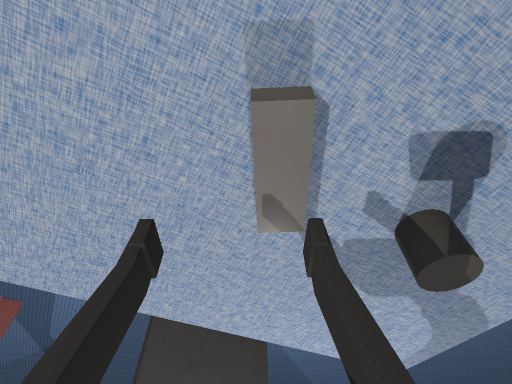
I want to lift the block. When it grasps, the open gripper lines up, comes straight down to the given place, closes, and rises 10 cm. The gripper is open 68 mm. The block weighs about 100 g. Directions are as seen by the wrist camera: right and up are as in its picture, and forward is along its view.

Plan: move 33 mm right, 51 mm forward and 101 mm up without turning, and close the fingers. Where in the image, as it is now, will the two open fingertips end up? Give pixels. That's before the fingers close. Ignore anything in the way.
(236, 66) and (343, 66)

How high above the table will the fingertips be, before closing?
6 mm

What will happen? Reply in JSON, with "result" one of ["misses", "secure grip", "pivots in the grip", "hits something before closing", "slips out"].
{"result": "misses"}
